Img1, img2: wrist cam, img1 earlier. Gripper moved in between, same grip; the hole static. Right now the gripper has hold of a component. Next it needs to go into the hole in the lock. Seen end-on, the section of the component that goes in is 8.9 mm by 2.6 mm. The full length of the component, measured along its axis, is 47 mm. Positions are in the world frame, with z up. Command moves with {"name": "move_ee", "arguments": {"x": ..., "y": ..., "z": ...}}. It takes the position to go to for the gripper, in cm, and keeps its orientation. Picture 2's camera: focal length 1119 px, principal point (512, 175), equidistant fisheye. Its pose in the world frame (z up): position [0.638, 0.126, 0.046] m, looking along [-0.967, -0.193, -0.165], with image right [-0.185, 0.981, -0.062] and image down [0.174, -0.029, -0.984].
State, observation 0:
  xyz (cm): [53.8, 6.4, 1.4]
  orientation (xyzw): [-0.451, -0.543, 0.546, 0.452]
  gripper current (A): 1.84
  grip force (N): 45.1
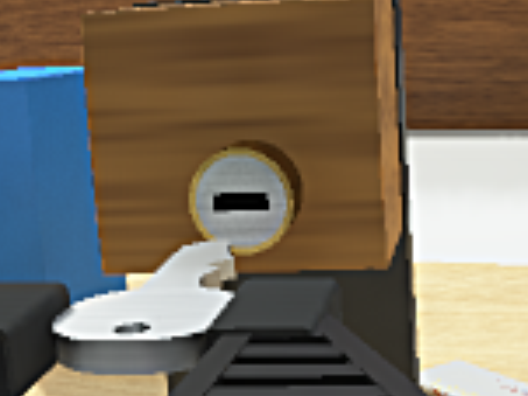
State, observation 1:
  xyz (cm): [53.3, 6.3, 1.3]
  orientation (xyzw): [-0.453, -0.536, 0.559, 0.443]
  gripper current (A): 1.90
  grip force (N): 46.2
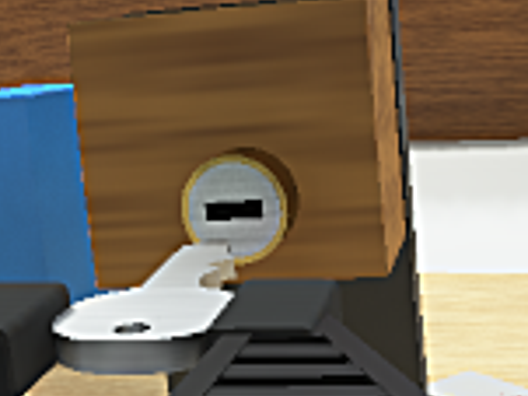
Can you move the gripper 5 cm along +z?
{"name": "move_ee", "arguments": {"x": 53.3, "y": 6.3, "z": 6.3}}

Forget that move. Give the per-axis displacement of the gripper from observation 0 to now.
[-0.5, -0.1, -0.1]

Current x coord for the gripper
53.3 cm
